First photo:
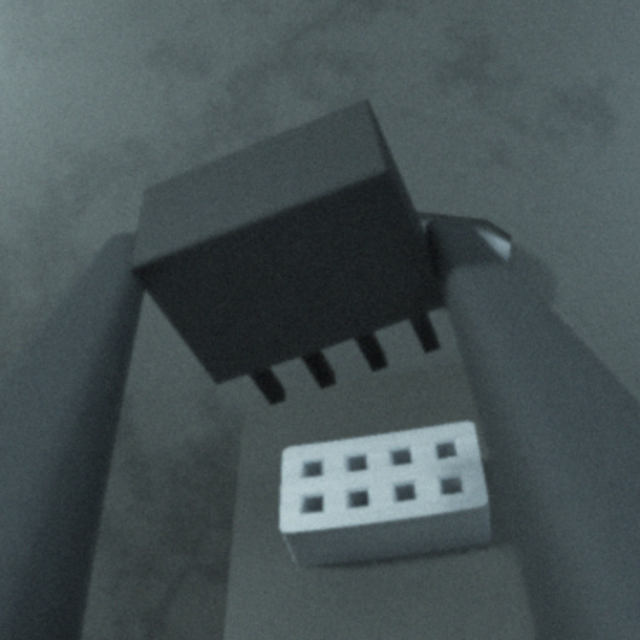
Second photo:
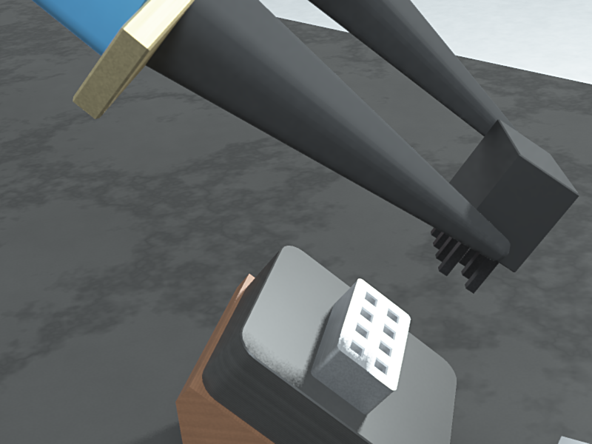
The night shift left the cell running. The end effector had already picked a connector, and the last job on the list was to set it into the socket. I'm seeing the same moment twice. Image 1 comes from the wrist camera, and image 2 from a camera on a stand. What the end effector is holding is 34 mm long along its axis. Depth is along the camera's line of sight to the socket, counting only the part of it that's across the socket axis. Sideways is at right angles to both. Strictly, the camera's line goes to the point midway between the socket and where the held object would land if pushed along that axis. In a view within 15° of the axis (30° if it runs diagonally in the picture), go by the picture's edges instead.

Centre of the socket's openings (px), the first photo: (380, 476)
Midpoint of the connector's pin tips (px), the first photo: (350, 352)
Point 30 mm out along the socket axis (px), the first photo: (351, 355)
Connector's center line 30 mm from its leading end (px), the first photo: (266, 204)
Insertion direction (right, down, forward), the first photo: [0.21, 0.84, 0.50]
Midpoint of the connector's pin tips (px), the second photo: (451, 261)
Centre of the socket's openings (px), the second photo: (376, 331)
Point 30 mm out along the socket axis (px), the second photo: (449, 261)
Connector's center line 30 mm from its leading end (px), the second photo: (525, 167)
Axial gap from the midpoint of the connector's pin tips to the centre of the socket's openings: 30.4 mm
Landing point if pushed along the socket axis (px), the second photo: (376, 331)
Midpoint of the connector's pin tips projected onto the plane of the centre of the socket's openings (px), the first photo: (380, 475)
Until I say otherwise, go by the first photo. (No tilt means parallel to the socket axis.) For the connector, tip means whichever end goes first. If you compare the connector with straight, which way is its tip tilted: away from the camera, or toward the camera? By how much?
Away from the camera, 2.9 degrees
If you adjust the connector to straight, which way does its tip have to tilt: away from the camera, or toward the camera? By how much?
Toward the camera, 2.9 degrees
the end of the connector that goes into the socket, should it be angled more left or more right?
left
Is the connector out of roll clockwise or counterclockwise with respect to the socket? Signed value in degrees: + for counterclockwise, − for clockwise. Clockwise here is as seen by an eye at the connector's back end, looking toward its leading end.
3.4
